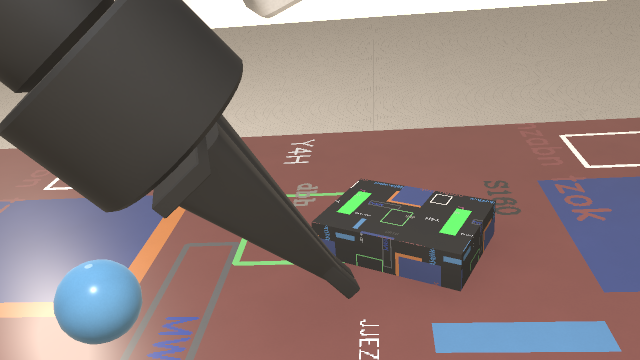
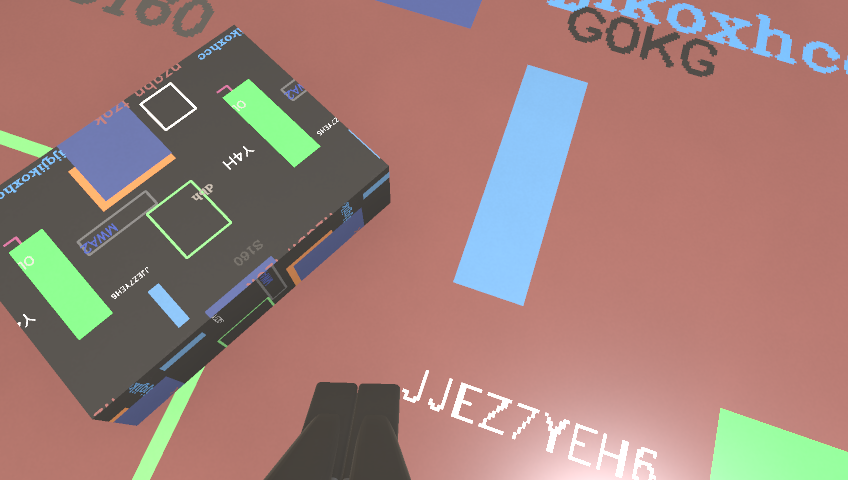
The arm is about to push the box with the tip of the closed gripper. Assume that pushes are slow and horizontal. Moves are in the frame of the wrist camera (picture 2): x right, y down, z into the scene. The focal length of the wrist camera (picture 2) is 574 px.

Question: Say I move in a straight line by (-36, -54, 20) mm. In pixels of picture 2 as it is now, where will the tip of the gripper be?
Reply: (222, 160)

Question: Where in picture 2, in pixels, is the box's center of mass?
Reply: (188, 212)

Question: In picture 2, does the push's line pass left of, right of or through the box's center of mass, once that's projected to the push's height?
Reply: Right of it

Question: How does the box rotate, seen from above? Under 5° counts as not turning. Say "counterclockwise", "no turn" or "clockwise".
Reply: counterclockwise
